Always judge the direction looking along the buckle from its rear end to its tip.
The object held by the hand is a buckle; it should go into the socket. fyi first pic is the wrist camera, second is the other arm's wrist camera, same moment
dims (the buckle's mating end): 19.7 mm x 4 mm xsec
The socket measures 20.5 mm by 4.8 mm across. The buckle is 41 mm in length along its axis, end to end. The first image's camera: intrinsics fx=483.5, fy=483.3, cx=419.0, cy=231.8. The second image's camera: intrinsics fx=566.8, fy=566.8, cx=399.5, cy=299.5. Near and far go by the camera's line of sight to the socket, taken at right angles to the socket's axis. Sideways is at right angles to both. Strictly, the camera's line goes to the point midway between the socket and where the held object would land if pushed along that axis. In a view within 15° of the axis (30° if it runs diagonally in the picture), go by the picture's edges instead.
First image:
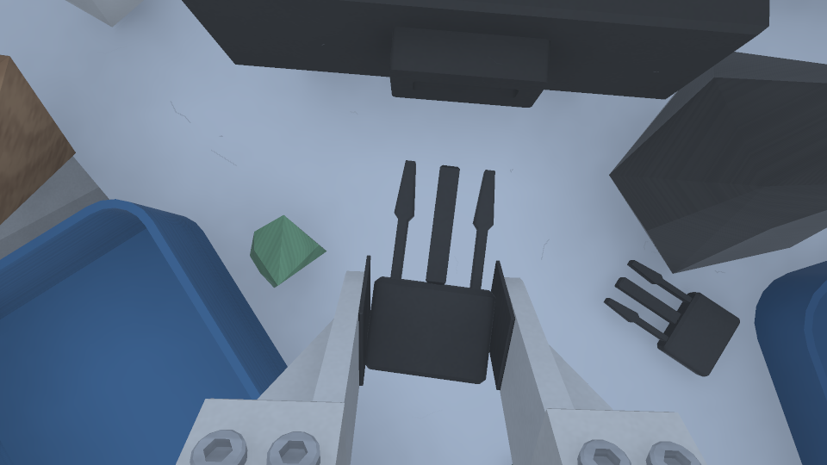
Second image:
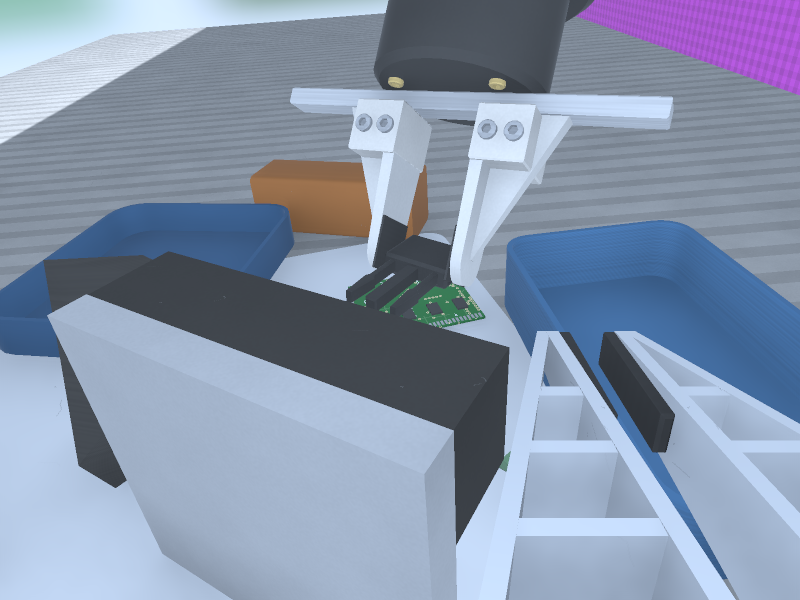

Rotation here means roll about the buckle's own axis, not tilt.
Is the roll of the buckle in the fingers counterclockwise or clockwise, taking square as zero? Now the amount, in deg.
Counterclockwise, 5°

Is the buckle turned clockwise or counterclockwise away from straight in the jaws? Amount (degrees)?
Counterclockwise, 5°
